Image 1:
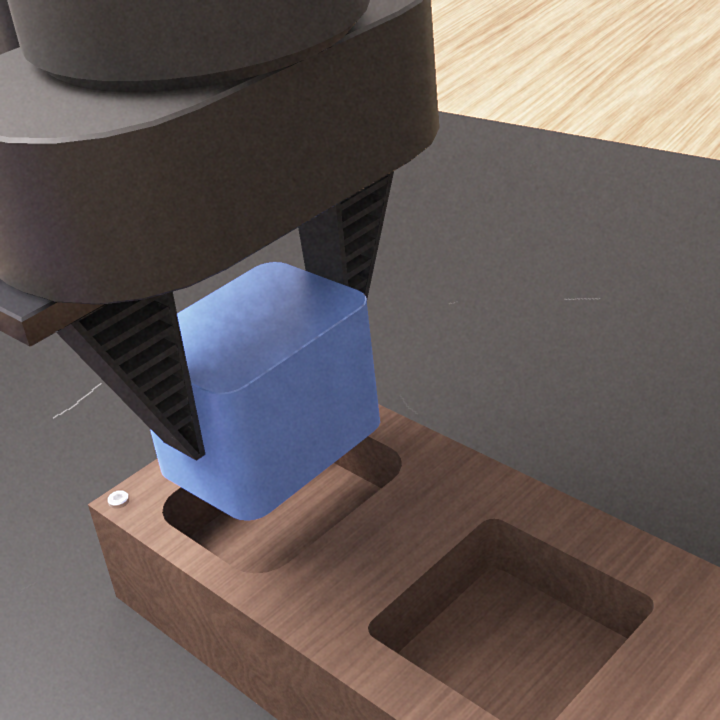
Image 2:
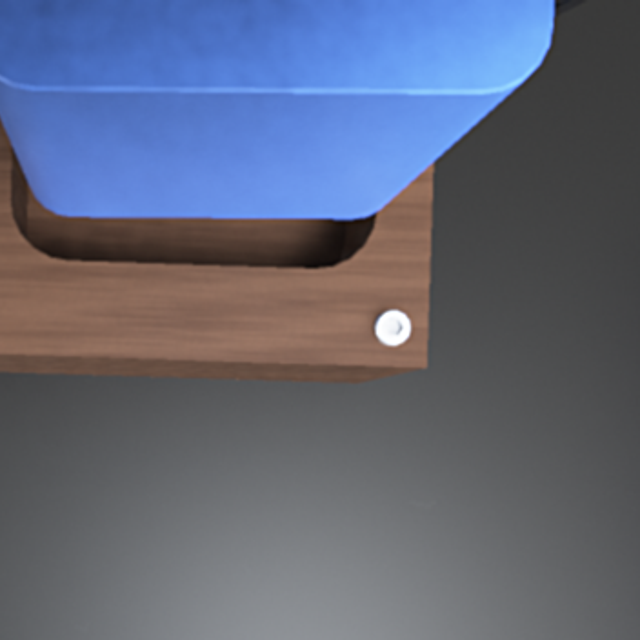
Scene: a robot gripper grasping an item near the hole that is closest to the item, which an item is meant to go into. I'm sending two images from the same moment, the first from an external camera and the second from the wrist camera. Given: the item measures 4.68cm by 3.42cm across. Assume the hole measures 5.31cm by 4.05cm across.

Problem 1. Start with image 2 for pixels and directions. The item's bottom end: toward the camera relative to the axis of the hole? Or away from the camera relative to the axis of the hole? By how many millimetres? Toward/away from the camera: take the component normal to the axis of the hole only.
toward, 0.1 mm
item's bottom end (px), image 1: [272, 444]
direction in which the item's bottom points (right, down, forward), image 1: [0.10, 0.82, 0.56]
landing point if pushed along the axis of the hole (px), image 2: [203, 126]
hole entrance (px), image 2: [196, 124]
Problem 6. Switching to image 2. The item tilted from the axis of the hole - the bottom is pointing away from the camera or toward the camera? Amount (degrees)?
0°
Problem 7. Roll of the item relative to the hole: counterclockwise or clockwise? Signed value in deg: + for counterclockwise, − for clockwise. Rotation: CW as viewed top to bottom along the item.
1
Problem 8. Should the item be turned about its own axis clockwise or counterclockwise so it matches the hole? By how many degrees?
clockwise, 1°
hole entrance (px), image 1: [283, 485]
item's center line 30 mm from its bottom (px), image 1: [253, 339]
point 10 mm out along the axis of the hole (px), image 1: [277, 453]
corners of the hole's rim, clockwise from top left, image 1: [147, 510], [302, 403], [416, 460], [260, 585]
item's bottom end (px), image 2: [213, 82]
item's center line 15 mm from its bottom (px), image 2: [228, 15]
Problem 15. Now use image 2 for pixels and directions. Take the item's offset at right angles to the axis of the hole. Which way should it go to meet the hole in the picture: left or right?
Left
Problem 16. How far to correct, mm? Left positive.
1.0 mm
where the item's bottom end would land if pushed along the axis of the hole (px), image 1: [279, 486]
